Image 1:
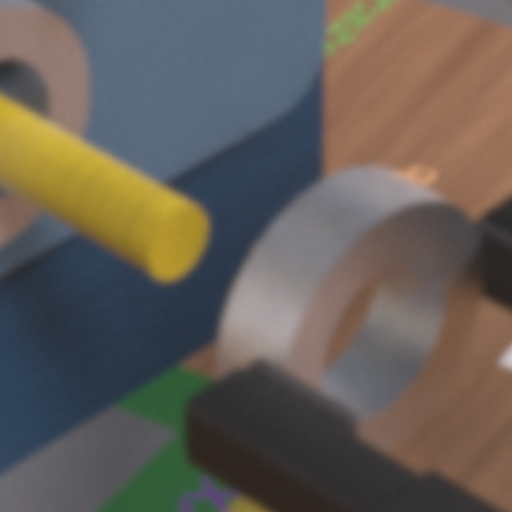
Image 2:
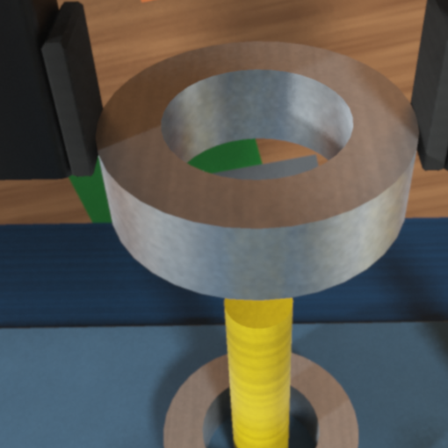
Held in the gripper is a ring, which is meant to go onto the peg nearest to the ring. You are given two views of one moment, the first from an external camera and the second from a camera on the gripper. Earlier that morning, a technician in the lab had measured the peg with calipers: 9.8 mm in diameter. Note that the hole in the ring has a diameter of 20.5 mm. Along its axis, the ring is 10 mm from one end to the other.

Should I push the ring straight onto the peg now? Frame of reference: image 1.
Yes. It's lined up and straight, so guide it straight on.
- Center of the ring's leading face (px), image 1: (320, 303)
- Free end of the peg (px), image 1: (178, 242)
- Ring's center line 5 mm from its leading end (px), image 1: (352, 321)
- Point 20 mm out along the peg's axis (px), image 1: (299, 312)
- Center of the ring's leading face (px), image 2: (257, 190)
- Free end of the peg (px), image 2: (258, 301)
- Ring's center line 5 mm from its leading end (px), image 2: (257, 156)
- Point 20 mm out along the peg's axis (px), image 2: (256, 195)
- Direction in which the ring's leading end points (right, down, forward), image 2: [0.02, 0.74, 0.67]
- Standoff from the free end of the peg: 23.5 mm
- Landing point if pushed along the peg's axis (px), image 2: (260, 318)
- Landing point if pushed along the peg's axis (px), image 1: (176, 221)

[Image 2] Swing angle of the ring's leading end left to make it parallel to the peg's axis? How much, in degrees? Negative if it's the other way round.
0
